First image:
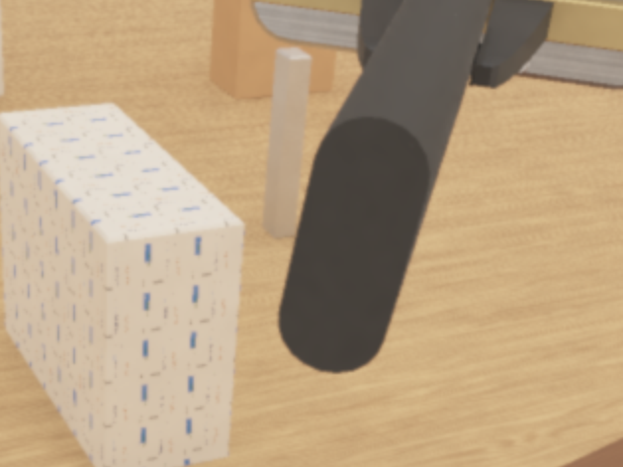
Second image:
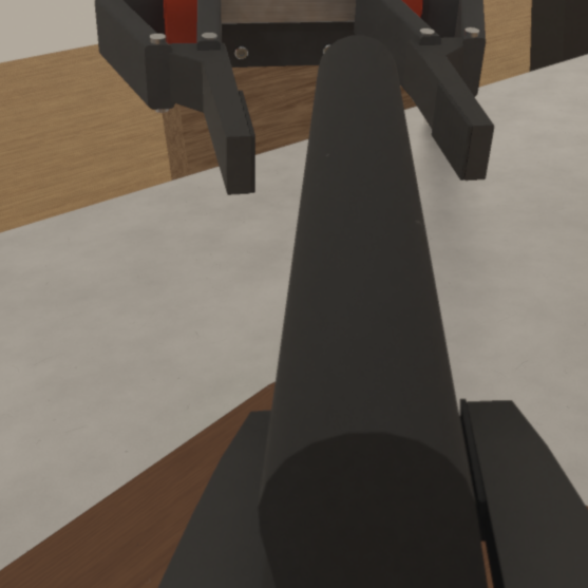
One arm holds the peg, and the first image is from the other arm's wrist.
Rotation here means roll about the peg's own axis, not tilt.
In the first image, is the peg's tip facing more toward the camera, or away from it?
Toward
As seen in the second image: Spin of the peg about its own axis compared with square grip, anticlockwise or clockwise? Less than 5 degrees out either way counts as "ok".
Anticlockwise
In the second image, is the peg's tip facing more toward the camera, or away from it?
Away
